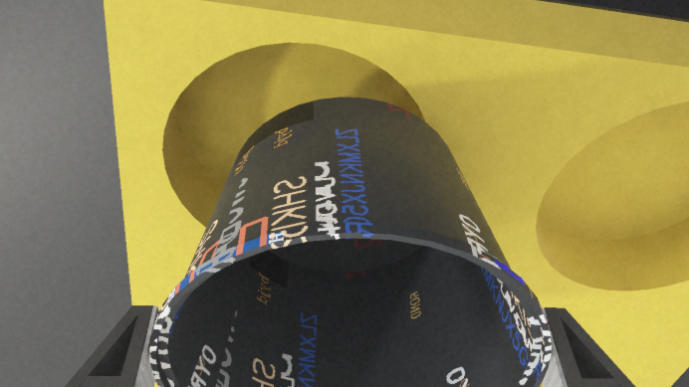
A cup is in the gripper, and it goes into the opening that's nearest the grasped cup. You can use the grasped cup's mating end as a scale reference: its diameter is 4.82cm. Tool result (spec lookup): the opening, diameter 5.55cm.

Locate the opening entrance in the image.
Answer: (297, 165)
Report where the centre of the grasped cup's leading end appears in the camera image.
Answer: (343, 195)
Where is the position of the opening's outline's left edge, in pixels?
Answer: (164, 165)
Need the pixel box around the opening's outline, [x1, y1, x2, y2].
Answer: [163, 42, 430, 258]
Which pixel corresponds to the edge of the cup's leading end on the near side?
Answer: (347, 97)
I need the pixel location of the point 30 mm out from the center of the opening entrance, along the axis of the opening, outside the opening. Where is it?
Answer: (292, 271)
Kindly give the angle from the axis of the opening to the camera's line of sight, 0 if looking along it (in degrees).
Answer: 38.1°
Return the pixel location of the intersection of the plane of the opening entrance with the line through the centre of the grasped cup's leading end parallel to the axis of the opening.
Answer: (343, 189)
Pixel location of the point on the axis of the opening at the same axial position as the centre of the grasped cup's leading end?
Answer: (297, 171)
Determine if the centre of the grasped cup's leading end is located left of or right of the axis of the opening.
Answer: Right
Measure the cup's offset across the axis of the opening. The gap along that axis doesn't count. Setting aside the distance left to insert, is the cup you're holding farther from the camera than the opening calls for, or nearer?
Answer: Farther
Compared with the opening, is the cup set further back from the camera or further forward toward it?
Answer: Further back
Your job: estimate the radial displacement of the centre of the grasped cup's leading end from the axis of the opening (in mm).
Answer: 11.6 mm
